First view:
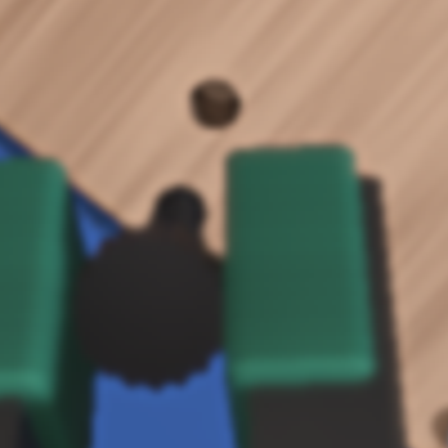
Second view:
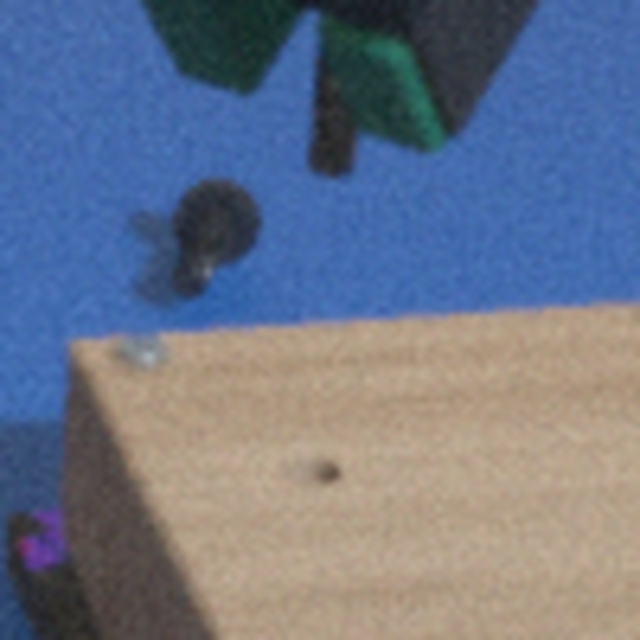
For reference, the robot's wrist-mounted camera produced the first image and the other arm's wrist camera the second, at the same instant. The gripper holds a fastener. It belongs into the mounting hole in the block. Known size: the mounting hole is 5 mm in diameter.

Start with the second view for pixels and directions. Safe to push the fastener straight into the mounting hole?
Yes. It's lined up and straight, so push it straight in.
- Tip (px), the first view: [180, 209]
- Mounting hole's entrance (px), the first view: [214, 104]
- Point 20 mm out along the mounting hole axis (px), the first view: [195, 175]
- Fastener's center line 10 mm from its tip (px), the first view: [165, 264]
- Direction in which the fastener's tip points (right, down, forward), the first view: [0.03, -0.16, 0.99]
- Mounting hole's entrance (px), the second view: [310, 470]
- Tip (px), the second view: [331, 168]
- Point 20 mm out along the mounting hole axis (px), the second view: [328, 255]
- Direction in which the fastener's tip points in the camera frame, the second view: [0.02, 0.87, 0.48]
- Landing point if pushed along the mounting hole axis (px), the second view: [306, 468]
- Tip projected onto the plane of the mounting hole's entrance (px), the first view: [209, 104]
